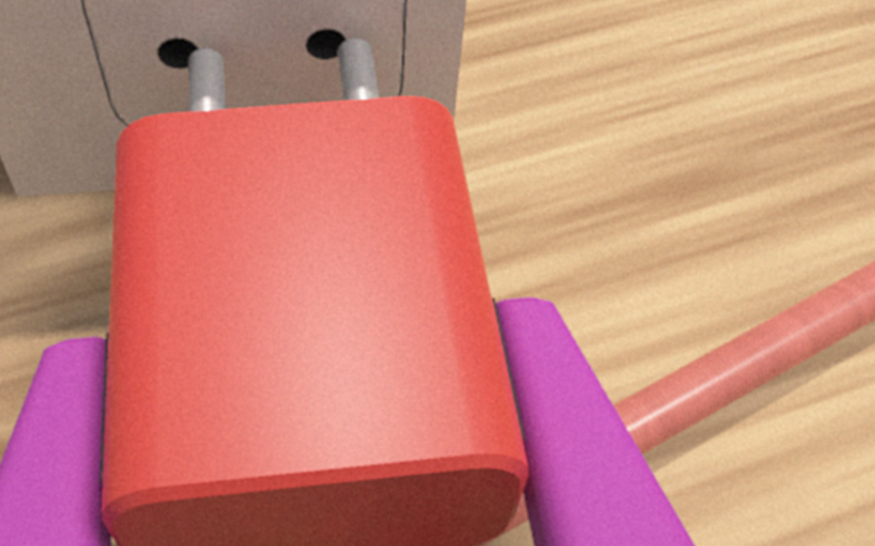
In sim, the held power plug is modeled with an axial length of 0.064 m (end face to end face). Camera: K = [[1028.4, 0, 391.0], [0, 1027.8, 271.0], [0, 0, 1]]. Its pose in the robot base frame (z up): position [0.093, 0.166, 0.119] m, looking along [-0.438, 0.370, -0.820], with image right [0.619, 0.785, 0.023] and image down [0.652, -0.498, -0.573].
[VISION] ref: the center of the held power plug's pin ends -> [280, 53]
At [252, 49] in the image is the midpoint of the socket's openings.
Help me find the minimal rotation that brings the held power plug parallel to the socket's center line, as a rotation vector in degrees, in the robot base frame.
[0, 0, 0]

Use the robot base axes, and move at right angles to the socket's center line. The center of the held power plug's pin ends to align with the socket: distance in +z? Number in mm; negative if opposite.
-0.3

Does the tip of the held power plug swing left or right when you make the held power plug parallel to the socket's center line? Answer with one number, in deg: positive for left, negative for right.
0

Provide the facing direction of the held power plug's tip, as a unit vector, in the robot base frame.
[-0.85, 0.52, 0.00]

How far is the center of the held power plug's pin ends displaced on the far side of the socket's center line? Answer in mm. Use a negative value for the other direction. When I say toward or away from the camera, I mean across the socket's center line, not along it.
-0.3

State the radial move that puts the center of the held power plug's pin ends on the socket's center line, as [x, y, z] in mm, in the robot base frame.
[-1.8, -3.0, -0.3]

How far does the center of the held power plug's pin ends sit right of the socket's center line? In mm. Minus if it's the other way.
3.5

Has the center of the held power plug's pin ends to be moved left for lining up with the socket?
yes
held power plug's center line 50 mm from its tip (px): [310, 397]
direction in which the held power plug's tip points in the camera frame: [-0.12, -0.82, 0.57]
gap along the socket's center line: 1.5 mm
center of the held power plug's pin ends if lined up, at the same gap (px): [253, 57]
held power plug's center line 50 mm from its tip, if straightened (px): [306, 398]
